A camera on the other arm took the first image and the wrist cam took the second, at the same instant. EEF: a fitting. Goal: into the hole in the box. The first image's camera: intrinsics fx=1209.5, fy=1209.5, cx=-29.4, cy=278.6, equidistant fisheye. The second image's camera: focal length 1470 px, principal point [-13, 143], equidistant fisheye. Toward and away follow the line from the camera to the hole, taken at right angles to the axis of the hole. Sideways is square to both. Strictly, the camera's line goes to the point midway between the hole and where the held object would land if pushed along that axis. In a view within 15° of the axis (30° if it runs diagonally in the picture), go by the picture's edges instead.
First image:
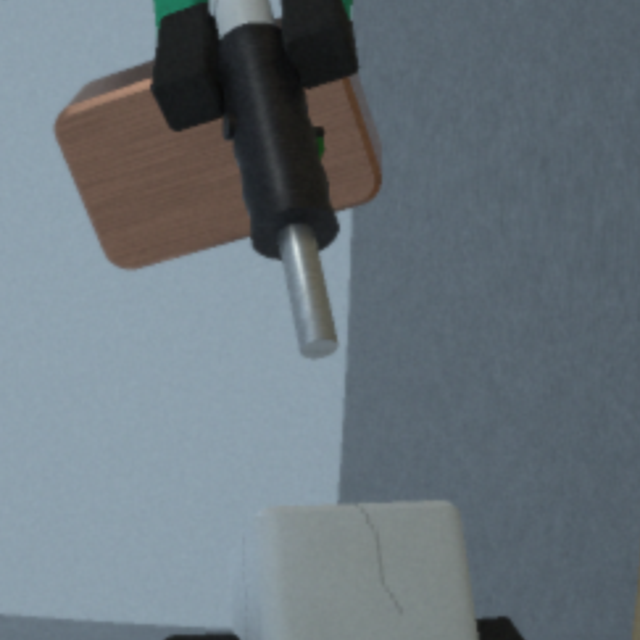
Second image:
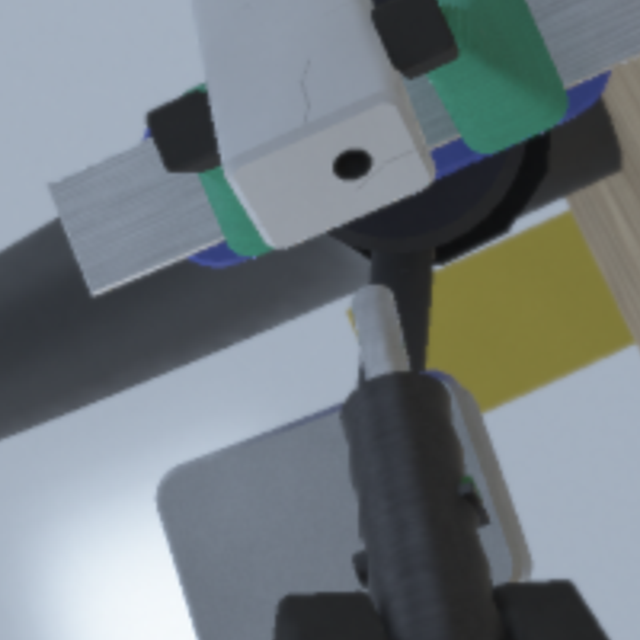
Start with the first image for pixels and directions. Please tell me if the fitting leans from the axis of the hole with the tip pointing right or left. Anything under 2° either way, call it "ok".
Right

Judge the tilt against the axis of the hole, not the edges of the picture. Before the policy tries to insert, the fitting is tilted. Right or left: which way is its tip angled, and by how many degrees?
Right, 3 degrees

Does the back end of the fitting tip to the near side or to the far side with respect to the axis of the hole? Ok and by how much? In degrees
3° to the far side

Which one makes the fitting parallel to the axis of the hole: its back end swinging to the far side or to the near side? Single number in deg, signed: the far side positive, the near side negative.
-3

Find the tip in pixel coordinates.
[319, 349]

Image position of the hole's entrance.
[362, 528]

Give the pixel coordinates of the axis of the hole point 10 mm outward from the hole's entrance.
[349, 428]

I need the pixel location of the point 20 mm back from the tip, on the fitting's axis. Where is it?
[285, 187]

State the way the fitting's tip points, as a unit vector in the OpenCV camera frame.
[0.02, 0.83, -0.56]

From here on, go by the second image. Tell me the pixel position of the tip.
[372, 300]

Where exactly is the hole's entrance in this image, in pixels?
[352, 164]

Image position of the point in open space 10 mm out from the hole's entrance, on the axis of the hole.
[372, 231]

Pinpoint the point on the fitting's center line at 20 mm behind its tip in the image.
[407, 466]

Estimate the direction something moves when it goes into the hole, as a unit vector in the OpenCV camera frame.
[0.00, -0.61, 0.79]

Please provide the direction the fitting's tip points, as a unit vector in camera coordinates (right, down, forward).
[0.05, -0.58, 0.81]

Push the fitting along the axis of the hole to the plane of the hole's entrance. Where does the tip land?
[335, 169]

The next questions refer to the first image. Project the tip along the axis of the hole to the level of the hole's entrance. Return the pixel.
[343, 530]
